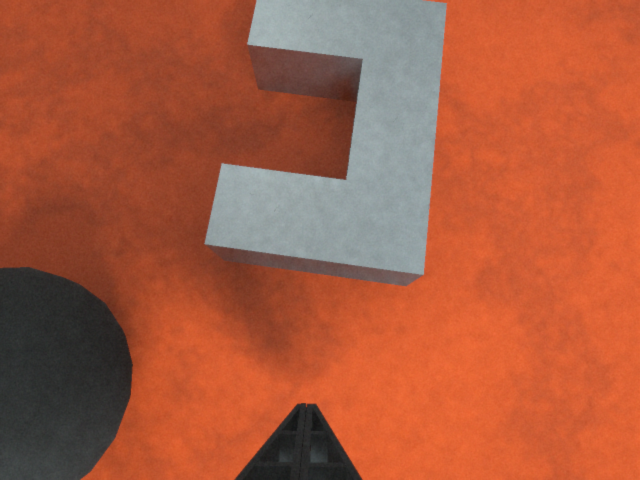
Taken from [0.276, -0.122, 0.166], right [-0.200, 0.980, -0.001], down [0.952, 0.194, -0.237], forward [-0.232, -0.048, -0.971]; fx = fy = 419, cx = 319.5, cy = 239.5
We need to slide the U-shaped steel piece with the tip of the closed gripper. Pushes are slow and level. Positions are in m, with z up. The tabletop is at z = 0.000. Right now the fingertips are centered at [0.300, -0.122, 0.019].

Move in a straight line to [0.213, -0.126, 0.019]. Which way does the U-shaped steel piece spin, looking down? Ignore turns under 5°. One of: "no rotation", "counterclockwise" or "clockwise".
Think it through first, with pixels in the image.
The push goes from [306, 416] to [344, 169].
In the image, it goes mostly up.
The center of mass is at [347, 135]. Projected to the push's height, it's at [348, 129].
The push's line passes through the center of mass.
Pushing up, through the center of mass, slides it with almost no turn.
Answer: no rotation

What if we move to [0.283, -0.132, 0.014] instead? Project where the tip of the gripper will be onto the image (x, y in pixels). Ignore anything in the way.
[290, 356]

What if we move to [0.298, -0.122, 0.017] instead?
[308, 407]
